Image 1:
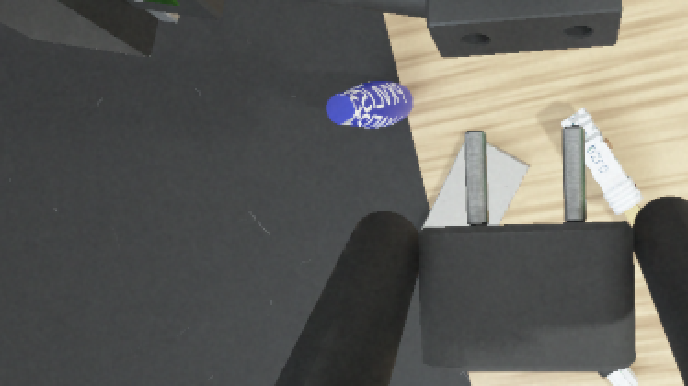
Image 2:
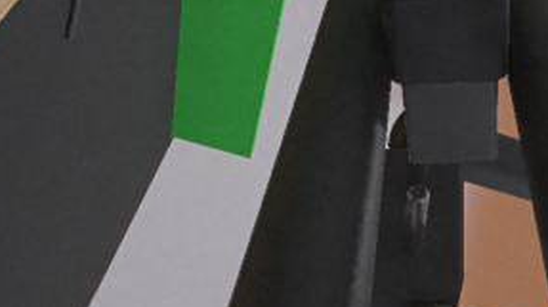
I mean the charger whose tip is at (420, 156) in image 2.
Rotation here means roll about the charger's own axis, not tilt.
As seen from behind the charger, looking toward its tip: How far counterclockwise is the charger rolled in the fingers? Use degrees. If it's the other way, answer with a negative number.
6

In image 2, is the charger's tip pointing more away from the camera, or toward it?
toward

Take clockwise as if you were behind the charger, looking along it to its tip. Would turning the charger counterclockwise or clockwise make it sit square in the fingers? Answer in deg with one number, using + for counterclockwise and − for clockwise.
-6

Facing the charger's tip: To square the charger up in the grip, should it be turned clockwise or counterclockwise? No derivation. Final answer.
counterclockwise
